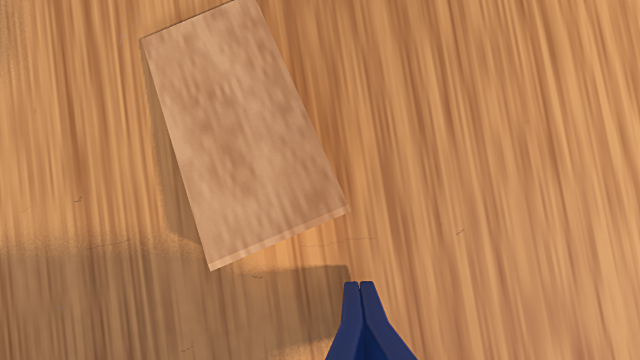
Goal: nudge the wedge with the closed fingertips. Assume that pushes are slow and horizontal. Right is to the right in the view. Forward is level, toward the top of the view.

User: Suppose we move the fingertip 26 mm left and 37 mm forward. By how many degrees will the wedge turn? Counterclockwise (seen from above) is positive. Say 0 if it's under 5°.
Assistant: 0
